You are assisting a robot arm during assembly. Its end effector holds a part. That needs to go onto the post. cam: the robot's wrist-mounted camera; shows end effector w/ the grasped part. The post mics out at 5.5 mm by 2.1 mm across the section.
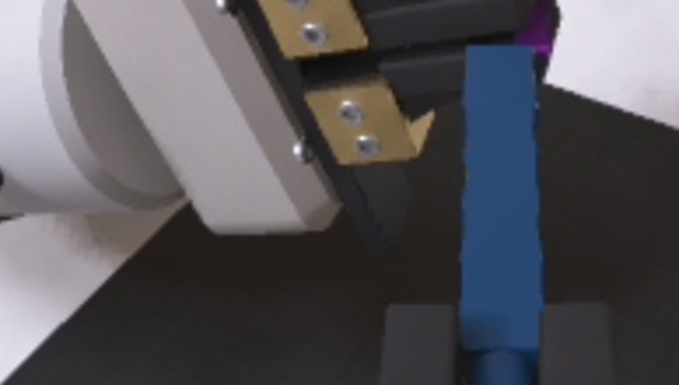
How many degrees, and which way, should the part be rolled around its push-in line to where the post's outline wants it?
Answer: 8° counterclockwise.
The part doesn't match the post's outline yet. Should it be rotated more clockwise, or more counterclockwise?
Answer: It should be rotated more counterclockwise.
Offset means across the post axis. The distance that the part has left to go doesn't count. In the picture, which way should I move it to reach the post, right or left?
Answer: right
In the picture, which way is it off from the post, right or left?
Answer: left
